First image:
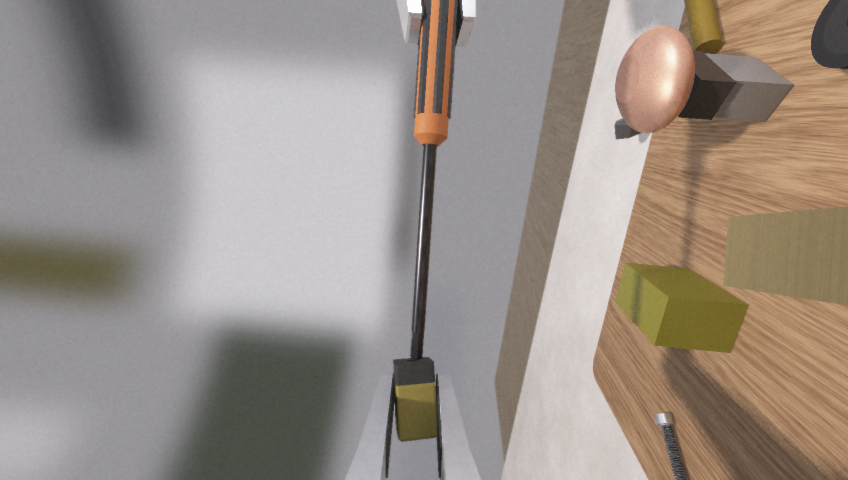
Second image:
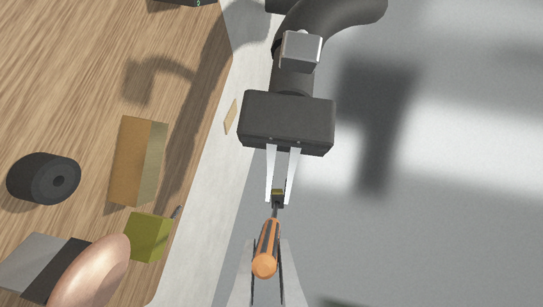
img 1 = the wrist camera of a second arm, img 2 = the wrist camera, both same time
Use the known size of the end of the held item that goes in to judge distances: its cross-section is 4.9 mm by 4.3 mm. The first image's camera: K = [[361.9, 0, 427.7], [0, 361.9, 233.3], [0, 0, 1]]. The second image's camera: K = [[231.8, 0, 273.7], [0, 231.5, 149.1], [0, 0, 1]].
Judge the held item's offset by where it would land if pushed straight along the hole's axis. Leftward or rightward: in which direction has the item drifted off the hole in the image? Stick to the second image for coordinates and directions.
Leftward

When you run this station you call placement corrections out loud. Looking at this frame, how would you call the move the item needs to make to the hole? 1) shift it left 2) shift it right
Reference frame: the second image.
2

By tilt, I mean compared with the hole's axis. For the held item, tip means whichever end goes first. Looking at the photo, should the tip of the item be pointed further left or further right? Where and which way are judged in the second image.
It should be pointed further left.

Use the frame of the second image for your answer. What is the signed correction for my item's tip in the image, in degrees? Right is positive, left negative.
-4°

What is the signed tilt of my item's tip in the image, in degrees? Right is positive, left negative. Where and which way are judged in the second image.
4°

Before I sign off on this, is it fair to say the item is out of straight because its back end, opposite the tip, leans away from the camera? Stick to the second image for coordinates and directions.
No
